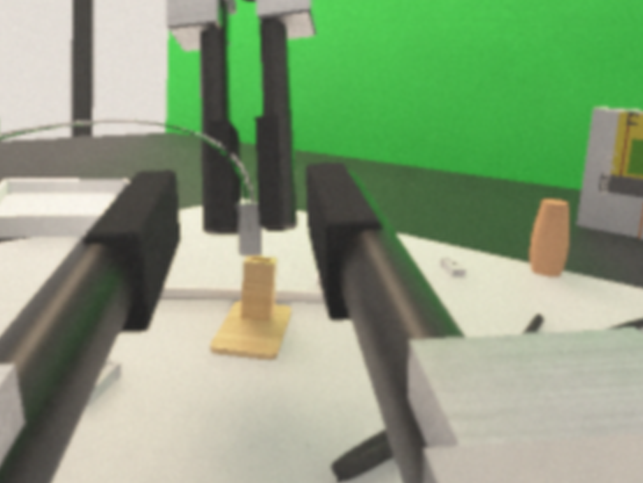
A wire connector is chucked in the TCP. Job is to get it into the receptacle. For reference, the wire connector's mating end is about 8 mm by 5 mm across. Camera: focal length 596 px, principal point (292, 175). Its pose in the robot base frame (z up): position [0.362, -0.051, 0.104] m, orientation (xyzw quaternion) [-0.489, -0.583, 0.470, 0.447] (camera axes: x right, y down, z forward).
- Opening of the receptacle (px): (260, 259)
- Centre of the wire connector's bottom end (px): (250, 255)
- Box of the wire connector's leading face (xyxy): [237, 253, 262, 257]
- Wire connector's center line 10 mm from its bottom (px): (249, 228)
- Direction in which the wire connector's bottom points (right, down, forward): [0.01, 1.00, 0.04]
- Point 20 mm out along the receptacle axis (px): (263, 213)
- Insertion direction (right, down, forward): [-0.06, 0.99, 0.16]
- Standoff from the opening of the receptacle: 10.1 mm
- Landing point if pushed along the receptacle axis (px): (248, 280)
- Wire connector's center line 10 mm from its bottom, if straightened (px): (251, 229)

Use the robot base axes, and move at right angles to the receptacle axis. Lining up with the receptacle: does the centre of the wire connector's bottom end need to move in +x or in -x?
-x

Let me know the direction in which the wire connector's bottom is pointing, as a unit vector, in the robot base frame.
[0.11, 0.09, -0.99]

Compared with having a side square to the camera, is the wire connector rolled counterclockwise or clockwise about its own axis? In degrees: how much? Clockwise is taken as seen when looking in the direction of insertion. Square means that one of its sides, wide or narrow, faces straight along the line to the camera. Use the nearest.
Can't tell exactly from this view: somewhere between 14° clockwise and 37° counterclockwise. A closer look or another angle would help.

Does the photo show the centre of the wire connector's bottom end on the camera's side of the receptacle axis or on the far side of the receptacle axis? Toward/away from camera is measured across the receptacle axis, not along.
Camera's side

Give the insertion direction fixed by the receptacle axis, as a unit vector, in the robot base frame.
[0.00, 0.00, -1.00]

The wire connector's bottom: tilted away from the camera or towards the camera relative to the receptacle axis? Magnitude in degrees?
Hard to tell from this view: probably between 14° towards and 16° away. A closer look or another angle would help.

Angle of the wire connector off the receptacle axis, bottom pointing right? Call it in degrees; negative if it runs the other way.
4

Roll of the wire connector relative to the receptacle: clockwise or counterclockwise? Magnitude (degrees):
Hard to tell from this view: somewhere between 9° counterclockwise and 60° counterclockwise. A closer look or another angle would help.

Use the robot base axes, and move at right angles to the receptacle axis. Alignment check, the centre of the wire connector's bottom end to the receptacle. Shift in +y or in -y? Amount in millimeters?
0.4 mm -y

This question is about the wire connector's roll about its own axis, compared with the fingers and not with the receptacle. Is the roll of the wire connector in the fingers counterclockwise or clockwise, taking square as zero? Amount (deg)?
Hard to tell from this view: probably between 24° counterclockwise and 75° counterclockwise. I'd look again from closer, or from another side.
